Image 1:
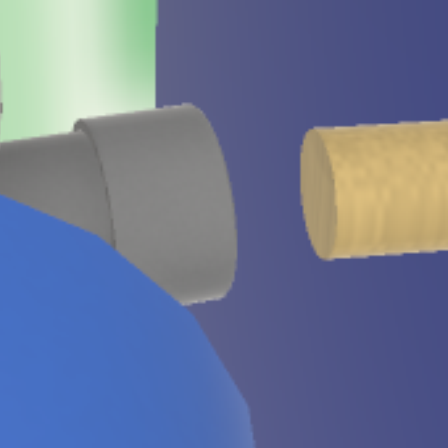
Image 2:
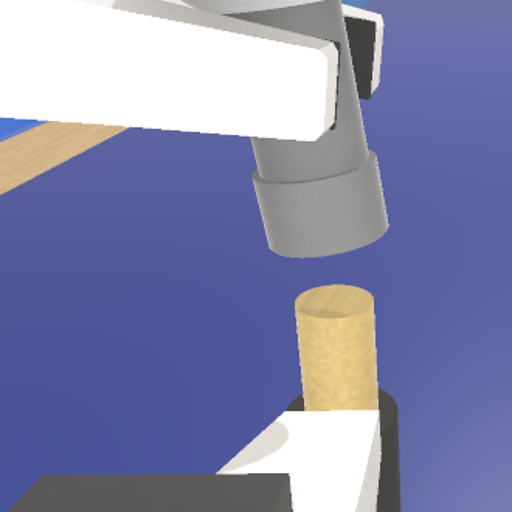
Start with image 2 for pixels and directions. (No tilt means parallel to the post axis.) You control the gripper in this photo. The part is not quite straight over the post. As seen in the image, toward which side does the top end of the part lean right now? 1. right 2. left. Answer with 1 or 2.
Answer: 2
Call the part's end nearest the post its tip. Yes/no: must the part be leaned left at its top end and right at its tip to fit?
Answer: no
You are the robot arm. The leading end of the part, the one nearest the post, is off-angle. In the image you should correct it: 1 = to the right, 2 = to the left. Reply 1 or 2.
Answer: 2
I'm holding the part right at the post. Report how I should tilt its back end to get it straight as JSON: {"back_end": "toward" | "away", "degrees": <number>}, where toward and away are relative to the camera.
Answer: {"back_end": "toward", "degrees": 3}
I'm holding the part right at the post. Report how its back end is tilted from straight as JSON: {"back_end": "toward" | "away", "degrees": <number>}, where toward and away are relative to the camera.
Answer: {"back_end": "away", "degrees": 3}
